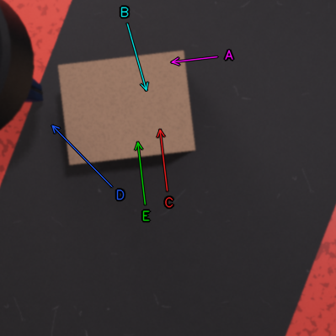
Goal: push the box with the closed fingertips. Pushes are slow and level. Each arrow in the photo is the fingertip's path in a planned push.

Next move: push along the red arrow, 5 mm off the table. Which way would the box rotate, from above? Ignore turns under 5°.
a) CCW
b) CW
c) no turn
a
